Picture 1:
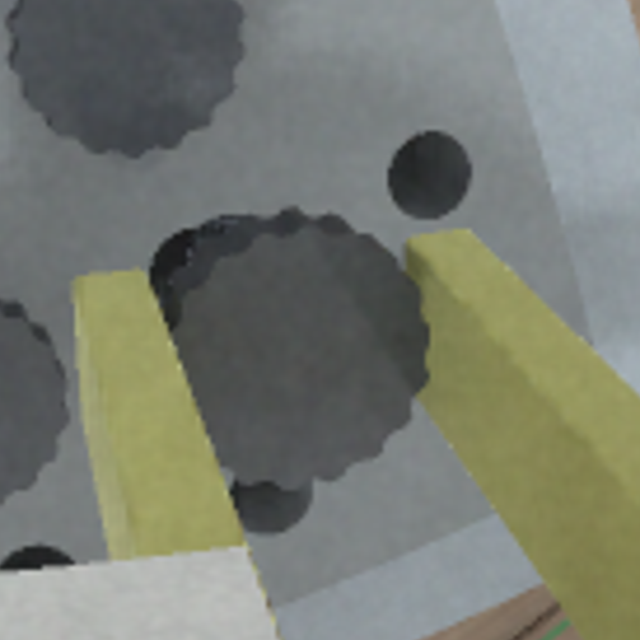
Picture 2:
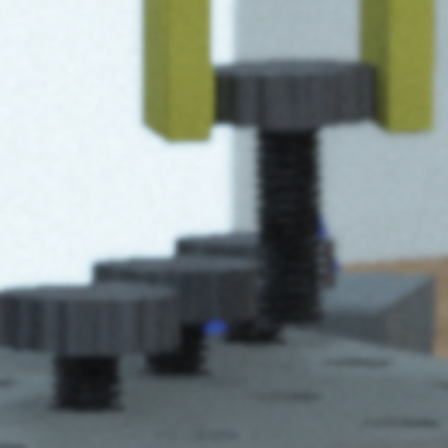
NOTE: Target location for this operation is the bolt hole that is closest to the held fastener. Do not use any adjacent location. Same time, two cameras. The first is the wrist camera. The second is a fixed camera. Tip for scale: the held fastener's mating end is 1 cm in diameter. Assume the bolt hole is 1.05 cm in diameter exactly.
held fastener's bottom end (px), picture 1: (227, 257)
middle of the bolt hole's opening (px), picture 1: (195, 272)
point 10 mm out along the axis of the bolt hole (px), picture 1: (213, 295)
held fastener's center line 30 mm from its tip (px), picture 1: (289, 346)
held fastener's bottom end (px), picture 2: (290, 324)
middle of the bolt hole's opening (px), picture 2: (282, 396)
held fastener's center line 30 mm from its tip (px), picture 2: (287, 99)
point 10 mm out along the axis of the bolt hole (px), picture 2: (284, 321)
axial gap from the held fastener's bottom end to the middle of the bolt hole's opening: 9 mm
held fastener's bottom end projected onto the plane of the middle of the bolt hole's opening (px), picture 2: (289, 393)
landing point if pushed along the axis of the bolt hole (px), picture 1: (209, 238)
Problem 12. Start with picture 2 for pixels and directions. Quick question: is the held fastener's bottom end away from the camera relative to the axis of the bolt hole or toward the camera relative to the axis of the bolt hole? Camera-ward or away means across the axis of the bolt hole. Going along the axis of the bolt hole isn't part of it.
away
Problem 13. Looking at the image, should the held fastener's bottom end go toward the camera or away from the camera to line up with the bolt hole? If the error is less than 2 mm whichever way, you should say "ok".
toward
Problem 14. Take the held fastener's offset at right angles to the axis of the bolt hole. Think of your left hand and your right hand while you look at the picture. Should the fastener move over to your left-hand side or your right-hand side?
It should move over to the left-hand side.
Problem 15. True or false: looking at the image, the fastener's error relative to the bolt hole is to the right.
True
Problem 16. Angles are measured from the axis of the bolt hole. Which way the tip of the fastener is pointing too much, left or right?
It points too much to the right.
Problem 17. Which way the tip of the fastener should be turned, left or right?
It should be turned to the left.
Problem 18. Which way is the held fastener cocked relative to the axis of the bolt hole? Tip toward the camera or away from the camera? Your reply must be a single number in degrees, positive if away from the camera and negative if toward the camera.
2
